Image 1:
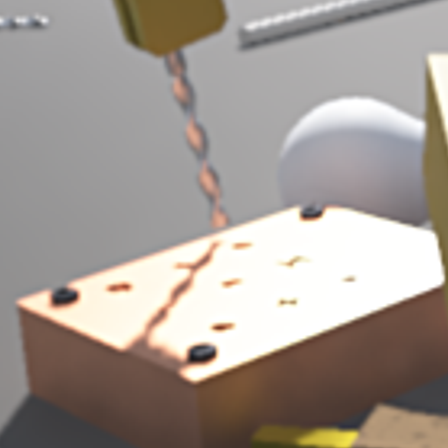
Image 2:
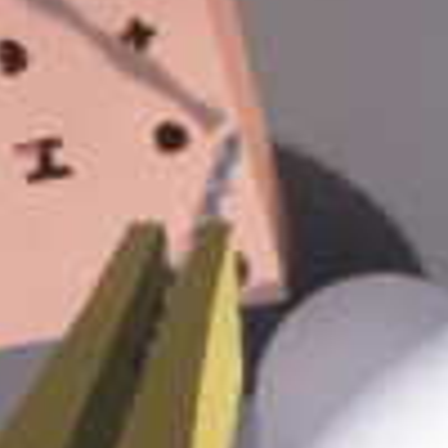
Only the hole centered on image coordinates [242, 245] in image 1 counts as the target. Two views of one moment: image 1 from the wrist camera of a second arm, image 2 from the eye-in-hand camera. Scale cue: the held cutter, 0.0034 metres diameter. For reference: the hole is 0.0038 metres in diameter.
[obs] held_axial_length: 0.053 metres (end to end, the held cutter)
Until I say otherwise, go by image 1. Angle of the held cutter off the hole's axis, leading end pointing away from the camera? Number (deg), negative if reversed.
9
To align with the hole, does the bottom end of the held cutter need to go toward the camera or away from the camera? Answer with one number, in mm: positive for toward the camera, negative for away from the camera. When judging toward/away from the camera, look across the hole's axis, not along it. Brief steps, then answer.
Image 1: leading end at (220, 224), hole at (242, 245)
Image 2: leading end at (234, 145), hole at (169, 138)
Let g be the gap along the axis, d the offset away from image 1's camera, and s the offset to the right in image 1
s ≈ -3.2 mm
In image 1 it looks 3.9 mm out along the axis: 0.95 g + 0.32 d = 3.9
In image 2 it looks 6.8 mm across the axis (right is positive): 0.97 d - 0.26 s = 6.8
Solving: g = 2.0 mm, d = 6.2 mm
Final answer: 6.2
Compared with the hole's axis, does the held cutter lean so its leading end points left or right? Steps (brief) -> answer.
Leading end at (220, 224)
30 mm back along its center line: (176, 66)
If it were straight, that would be at (203, 54)
The difference has a component of 27.9 px left
At about 6.06 px/mm, that's 27.9 / 6.06 = 4.6 mm
Its back end leans asin(4.6 / 30) = 9° that way, so its leading end points right
Final answer: right
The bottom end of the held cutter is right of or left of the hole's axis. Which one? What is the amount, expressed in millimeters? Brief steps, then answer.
Leading end at (220, 224), hole at (242, 245)
Gap along the axis ≈ 2.1 mm
Pushed straight in, it lands at (222, 236)
Its miss has a component of 19.2 px left
Scale that way ≈ 5.91 px/mm
Offset = 19.2 / 5.91 = 3.2 mm
Final answer: left, 3.2 mm
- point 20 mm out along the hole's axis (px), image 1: (231, 131)
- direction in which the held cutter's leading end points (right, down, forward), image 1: [0.23, 0.90, 0.38]
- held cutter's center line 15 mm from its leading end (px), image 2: (216, 197)
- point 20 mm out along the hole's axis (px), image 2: (154, 245)
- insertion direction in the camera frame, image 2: [-0.06, -0.57, 0.82]
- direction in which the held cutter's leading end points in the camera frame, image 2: [0.00, -0.39, 0.92]
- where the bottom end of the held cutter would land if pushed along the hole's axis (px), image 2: (235, 135)
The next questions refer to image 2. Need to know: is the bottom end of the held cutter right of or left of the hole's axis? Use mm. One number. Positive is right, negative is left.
6.8
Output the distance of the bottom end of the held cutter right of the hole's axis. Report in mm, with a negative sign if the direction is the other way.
6.8
